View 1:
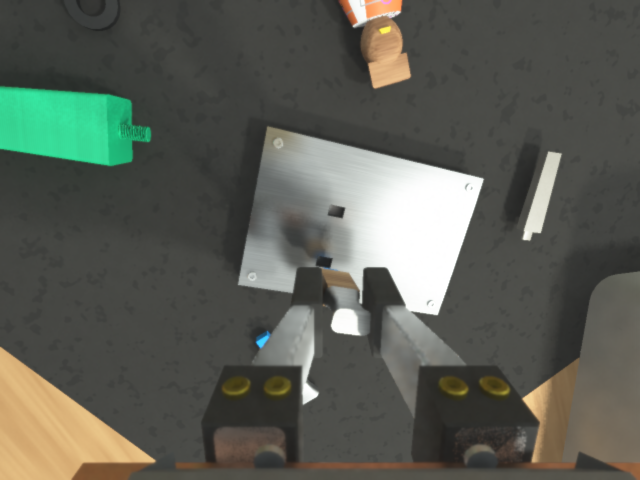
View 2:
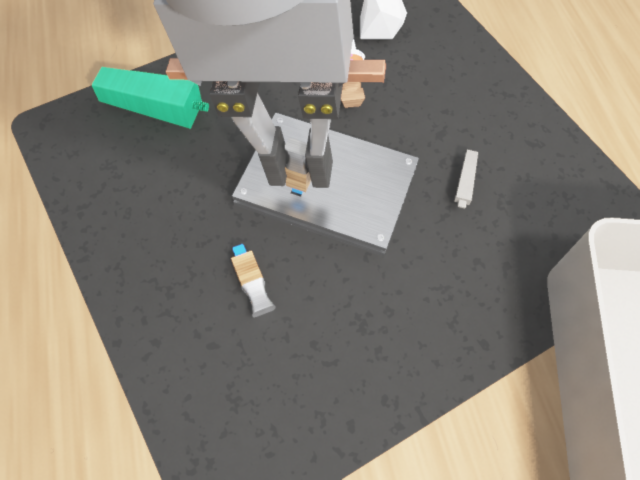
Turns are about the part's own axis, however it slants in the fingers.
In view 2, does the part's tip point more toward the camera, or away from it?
Away
